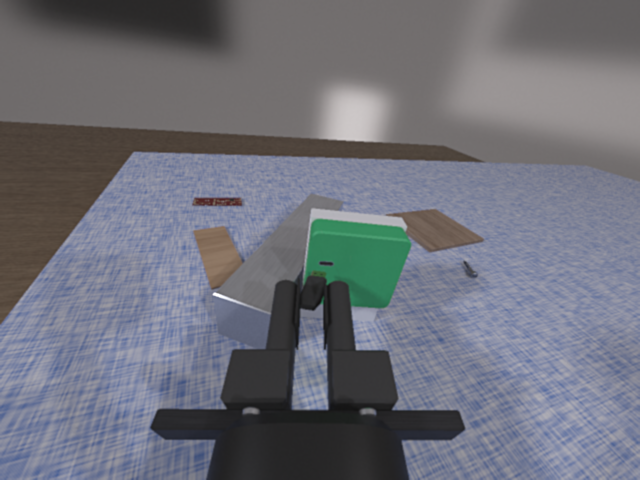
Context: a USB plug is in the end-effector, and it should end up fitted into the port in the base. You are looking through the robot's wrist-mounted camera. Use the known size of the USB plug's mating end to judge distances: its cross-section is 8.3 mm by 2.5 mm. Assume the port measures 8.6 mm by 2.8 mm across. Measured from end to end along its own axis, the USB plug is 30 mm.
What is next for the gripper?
Tilt the USB plug's tail end 11° right and 8° away from the camera, pivoting on its tip. Twist it 6° clockwise, as seen from its tail end. Move the USB plug 4.4 mm right and 0.8 mm away from the camera. Then push it straight in.
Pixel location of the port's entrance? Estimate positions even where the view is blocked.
(326, 263)
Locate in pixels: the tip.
(319, 272)
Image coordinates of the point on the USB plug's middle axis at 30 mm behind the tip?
(308, 306)
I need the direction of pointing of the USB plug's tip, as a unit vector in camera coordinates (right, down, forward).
[0.18, -0.43, 0.88]
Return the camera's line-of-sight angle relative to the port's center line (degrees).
38°
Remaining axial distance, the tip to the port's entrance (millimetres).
9.2 mm
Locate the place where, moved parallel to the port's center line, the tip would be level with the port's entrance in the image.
(318, 262)
